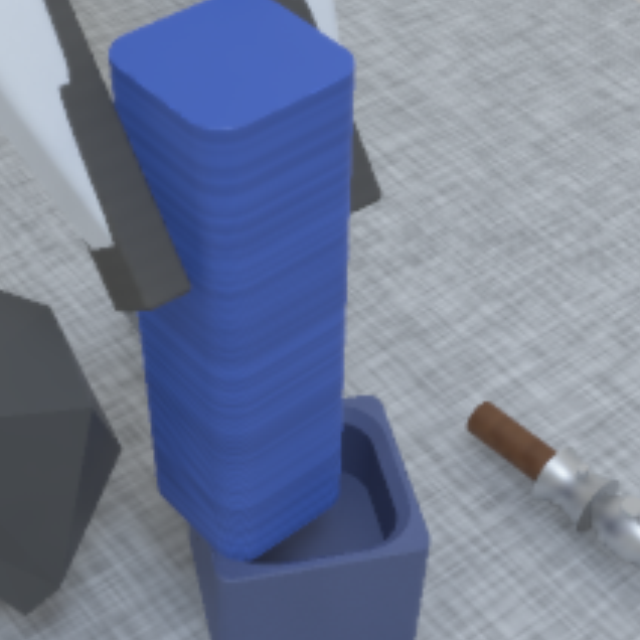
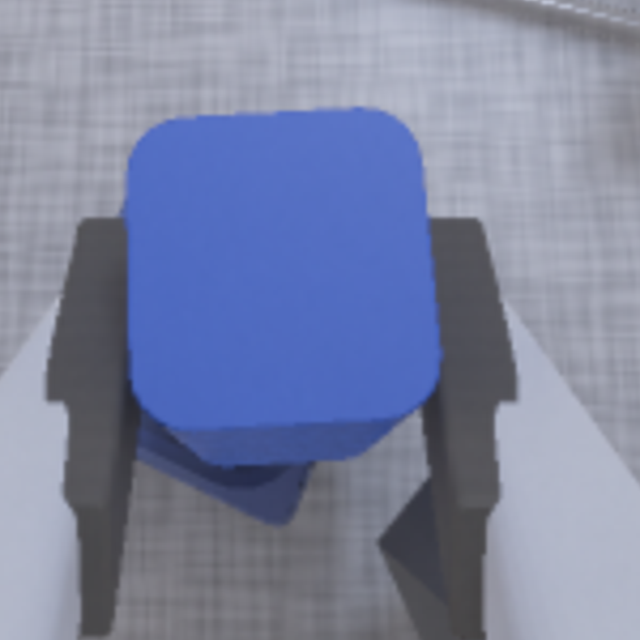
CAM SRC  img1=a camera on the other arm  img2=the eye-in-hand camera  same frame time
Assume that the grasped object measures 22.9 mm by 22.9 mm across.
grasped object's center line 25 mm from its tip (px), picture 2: (280, 337)
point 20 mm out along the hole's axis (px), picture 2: (201, 308)

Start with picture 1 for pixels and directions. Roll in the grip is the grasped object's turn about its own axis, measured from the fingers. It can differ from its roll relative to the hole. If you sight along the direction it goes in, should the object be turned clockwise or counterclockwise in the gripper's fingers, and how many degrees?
Clockwise, 3 degrees
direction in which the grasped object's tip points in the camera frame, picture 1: [-0.04, 0.68, 0.73]
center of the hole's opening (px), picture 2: (212, 330)
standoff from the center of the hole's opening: 0.8 mm
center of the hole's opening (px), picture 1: (303, 481)
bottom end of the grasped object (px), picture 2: (280, 359)
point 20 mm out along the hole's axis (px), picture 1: (307, 394)

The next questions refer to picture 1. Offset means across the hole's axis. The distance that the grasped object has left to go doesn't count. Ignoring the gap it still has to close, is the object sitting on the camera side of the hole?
Yes
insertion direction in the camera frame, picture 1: [-0.06, 0.69, 0.72]

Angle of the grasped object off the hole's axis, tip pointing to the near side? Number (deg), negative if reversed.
0
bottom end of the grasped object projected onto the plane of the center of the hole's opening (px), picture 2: (280, 360)
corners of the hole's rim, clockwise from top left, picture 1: (205, 432), (364, 408), (407, 533), (236, 562)
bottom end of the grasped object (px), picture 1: (248, 487)
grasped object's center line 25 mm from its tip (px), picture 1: (244, 377)

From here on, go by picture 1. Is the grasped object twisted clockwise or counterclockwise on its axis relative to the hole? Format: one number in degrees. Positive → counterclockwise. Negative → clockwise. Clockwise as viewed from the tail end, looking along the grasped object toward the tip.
+27

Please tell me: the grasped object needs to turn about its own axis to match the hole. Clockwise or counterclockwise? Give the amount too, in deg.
27 degrees clockwise
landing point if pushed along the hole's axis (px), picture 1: (248, 491)
